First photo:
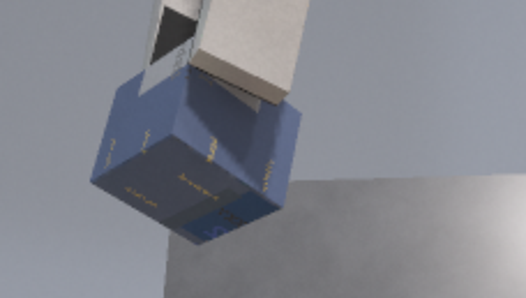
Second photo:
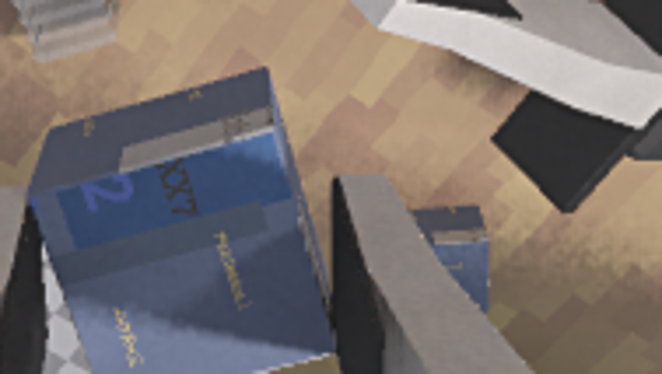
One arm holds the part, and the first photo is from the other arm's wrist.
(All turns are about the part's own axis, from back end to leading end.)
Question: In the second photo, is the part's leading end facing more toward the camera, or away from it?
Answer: Away
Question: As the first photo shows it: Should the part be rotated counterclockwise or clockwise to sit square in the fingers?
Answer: Counterclockwise
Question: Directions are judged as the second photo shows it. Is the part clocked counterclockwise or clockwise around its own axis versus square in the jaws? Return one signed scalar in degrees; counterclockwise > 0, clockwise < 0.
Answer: 15
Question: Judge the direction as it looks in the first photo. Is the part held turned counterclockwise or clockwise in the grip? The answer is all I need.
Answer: Clockwise
